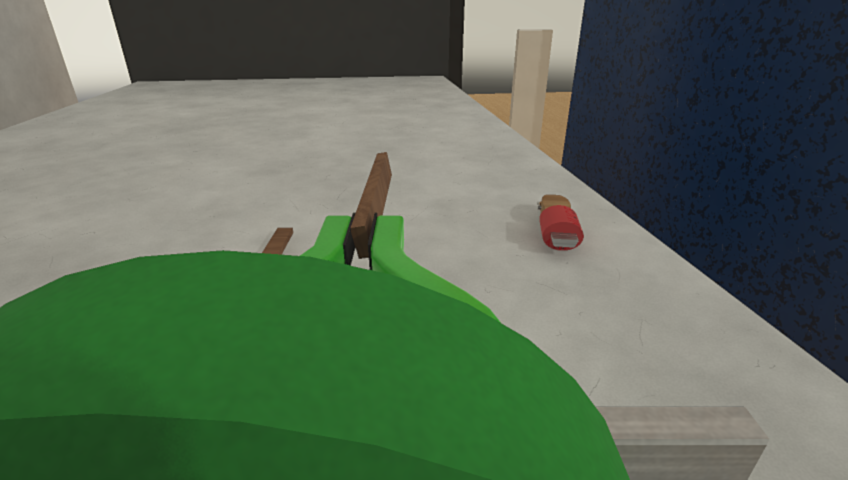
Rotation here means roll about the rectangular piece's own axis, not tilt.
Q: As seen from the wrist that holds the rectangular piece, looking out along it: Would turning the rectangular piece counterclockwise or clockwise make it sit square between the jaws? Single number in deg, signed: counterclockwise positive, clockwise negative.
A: -10
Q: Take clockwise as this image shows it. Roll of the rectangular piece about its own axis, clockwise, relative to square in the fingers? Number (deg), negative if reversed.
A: -10
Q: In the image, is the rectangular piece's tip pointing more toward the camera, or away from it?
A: Away
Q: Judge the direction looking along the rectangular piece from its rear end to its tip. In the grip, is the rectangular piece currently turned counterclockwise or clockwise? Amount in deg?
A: Counterclockwise, 10°
